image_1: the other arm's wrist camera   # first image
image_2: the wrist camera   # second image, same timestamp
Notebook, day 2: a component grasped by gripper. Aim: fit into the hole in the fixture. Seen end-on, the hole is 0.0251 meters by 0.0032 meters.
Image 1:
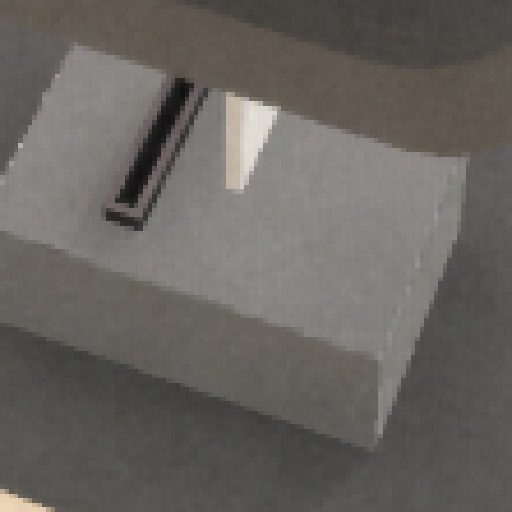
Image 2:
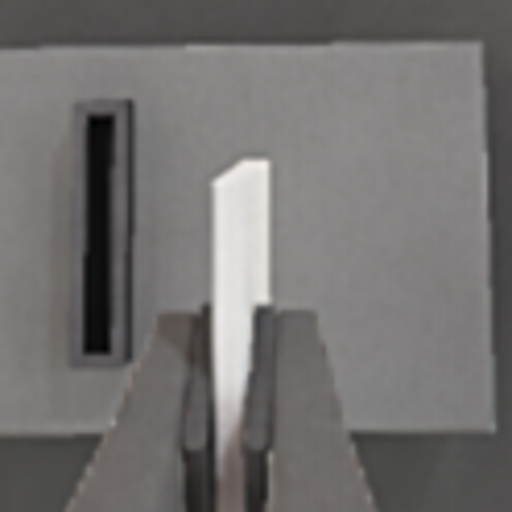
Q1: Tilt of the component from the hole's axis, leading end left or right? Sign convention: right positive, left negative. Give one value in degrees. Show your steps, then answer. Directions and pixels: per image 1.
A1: Leading end at (264, 122)
10 mm back along its center line: (265, 80)
If it were straight, that would be at (264, 79)
The difference has a component of 0.7 px right
At about 7.48 px/mm, that's 0.7 / 7.48 = 0.1 mm
Its tail end leans asin(0.1 / 10) = 1° that way, so its leading end points left
Answer: -1
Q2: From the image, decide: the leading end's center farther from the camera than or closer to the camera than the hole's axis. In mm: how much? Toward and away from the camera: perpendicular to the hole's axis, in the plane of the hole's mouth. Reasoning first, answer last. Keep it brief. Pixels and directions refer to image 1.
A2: Image 1: leading end at (264, 122), hole at (157, 138)
Image 2: leading end at (257, 294), hole at (98, 232)
Let g be the gap along the axis, d the offset away from image 1's camera, and s the offset to the right in image 1
s ≈ 15.3 mm
In image 1 it looks 1.3 mm out along the axis: 0.58 g + 0.81 d - 0.03 s = 1.3
In image 2 it looks 10.5 mm across the axis (down is positive): -1.0 d - 0.03 s = 10.5
Solving: g = 18.3 mm, d = -11.0 mm
Answer: 11.0 mm closer
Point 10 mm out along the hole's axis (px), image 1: (154, 97)
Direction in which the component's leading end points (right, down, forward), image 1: [0.06, 0.62, 0.78]
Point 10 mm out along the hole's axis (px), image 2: (78, 240)
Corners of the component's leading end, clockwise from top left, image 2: (245, 160), (268, 160), (270, 431), (246, 431)
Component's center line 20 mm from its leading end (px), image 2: (242, 335)
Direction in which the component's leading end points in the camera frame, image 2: [0.00, 0.13, 0.99]
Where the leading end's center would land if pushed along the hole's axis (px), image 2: (271, 271)
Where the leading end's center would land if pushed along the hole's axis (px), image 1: (264, 198)
